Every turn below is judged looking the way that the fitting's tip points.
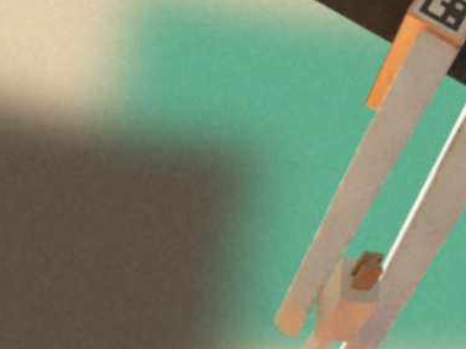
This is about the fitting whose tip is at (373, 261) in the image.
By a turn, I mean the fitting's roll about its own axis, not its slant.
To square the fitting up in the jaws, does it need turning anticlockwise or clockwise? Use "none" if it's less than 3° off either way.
anticlockwise
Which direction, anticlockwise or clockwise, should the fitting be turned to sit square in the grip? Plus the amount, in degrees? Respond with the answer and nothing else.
25° anticlockwise
